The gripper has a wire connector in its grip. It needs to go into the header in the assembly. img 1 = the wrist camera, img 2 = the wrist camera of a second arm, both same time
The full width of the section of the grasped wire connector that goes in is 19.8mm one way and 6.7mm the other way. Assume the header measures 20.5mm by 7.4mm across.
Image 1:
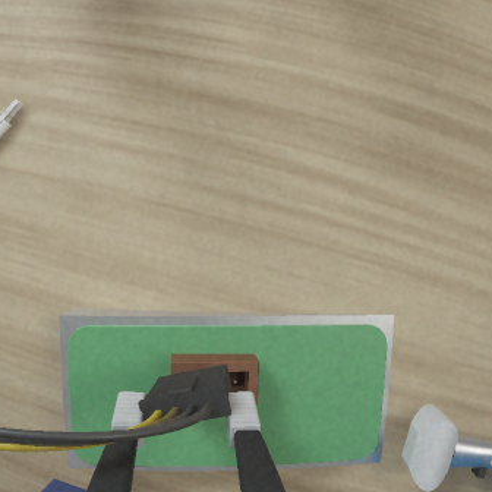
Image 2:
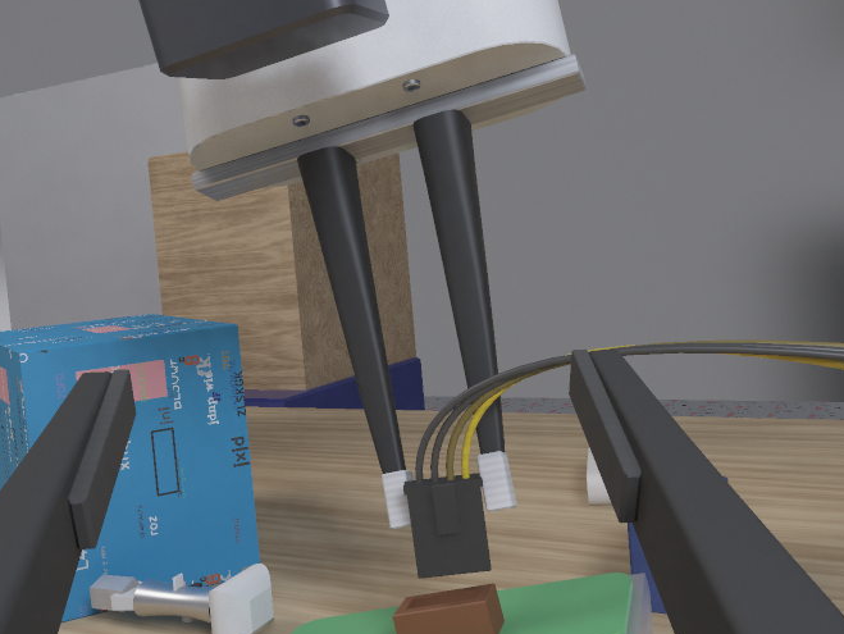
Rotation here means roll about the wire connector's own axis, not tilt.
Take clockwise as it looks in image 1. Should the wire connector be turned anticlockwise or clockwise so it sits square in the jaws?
Clockwise
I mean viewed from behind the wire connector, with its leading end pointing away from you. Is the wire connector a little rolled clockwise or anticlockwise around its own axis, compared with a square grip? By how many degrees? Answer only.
13° anticlockwise
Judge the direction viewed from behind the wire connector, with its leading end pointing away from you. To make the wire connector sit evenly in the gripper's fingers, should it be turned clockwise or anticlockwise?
Clockwise
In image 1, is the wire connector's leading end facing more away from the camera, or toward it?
Away
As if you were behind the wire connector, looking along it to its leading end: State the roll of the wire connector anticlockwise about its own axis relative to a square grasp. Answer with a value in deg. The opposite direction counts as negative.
13
